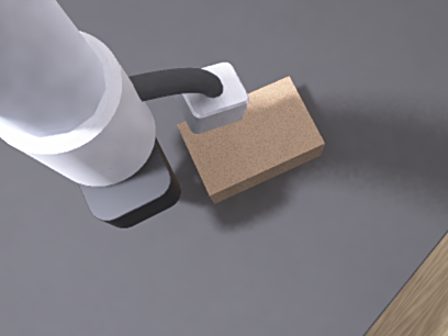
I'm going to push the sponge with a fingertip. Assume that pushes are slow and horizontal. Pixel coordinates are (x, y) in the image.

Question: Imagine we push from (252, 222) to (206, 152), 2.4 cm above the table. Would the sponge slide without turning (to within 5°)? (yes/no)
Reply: no
